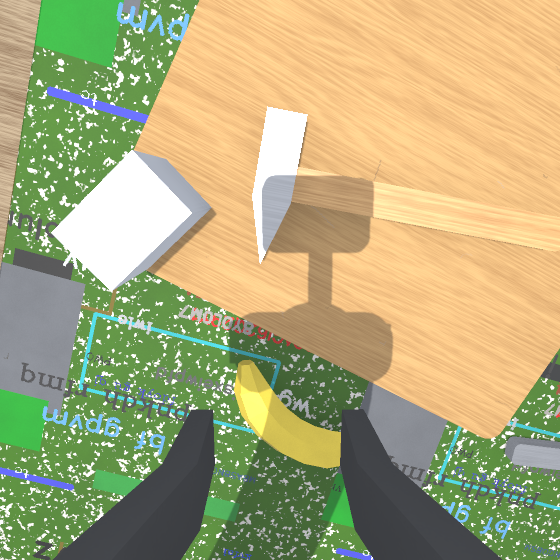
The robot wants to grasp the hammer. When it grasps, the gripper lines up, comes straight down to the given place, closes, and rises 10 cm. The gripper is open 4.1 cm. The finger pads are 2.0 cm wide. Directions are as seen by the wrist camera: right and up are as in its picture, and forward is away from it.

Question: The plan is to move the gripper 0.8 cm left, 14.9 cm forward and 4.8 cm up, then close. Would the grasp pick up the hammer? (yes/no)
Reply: no

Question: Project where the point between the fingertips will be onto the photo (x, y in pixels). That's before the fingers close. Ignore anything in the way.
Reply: (266, 285)

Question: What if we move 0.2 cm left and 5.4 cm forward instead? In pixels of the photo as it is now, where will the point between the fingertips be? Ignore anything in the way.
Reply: (274, 393)

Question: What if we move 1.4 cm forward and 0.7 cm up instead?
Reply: (277, 402)

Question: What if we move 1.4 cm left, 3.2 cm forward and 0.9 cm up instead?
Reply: (243, 385)

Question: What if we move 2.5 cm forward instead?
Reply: (277, 414)

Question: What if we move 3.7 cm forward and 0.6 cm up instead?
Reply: (278, 391)

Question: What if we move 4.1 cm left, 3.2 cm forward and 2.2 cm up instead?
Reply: (175, 351)

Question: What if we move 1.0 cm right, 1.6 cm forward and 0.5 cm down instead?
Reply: (306, 434)
